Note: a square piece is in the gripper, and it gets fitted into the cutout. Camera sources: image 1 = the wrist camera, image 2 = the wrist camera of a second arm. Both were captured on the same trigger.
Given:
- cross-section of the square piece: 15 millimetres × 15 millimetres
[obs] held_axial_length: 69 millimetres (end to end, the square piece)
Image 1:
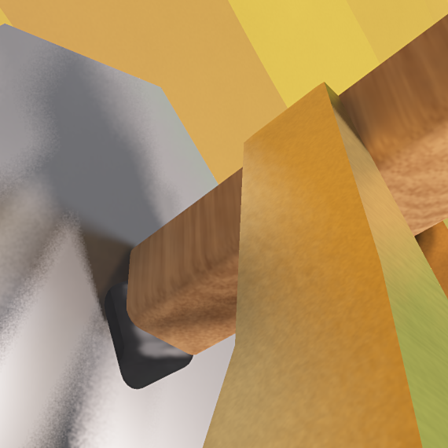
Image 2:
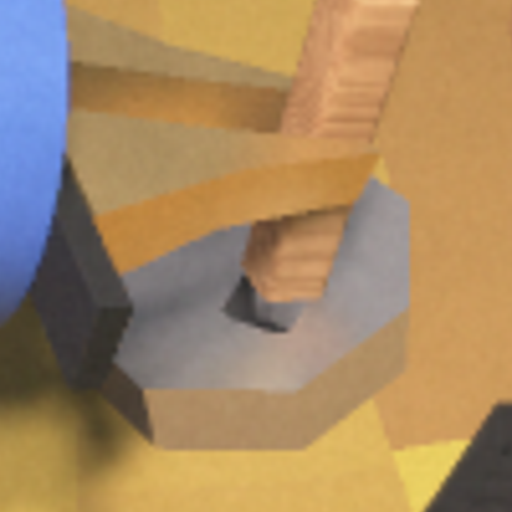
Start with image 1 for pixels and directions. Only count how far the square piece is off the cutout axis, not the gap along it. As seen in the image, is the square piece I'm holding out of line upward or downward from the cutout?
upward
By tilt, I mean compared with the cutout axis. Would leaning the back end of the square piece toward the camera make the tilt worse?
No
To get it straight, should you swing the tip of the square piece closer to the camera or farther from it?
farther
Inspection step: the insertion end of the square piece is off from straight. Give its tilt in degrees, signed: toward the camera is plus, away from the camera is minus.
6°
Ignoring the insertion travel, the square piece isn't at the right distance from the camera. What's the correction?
Bring it closer to the camera.
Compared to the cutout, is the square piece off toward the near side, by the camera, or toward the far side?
Toward the far side, 0.6 mm.
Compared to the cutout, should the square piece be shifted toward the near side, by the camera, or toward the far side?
Toward the near side, 0.6 mm.
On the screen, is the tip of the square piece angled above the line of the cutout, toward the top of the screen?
No
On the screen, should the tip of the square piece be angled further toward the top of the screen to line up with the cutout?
Yes
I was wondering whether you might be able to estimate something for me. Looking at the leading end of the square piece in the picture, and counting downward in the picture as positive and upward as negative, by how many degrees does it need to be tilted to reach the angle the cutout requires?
-21°
